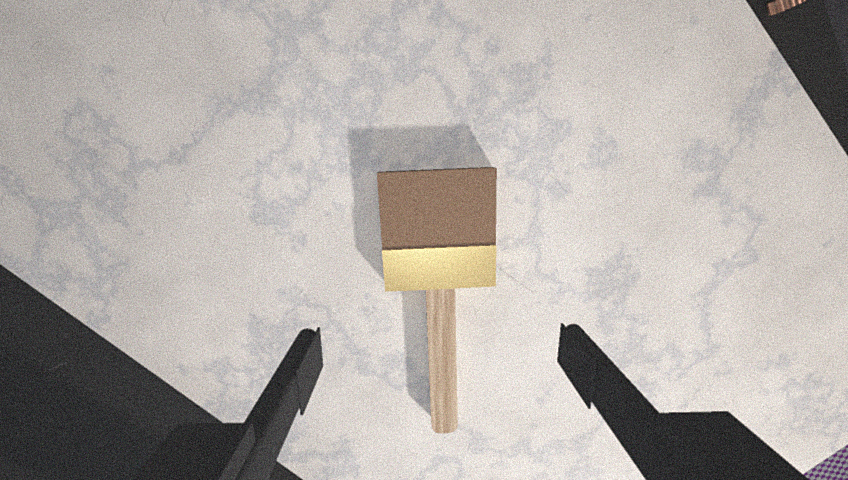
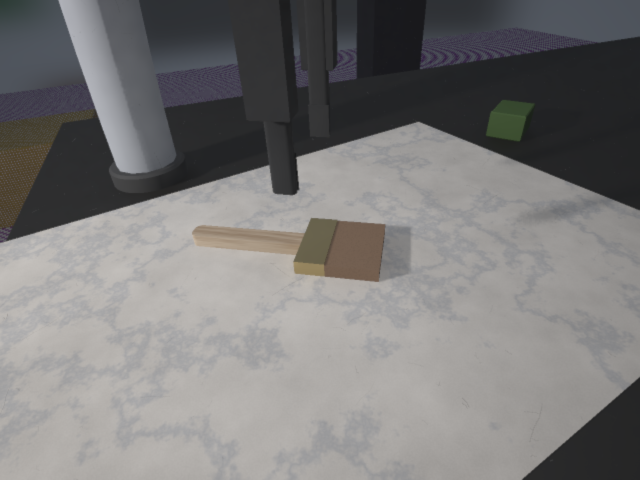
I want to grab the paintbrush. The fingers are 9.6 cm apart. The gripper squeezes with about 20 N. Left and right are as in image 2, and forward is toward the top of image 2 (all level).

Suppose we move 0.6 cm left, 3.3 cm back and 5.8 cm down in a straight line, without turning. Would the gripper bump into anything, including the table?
No
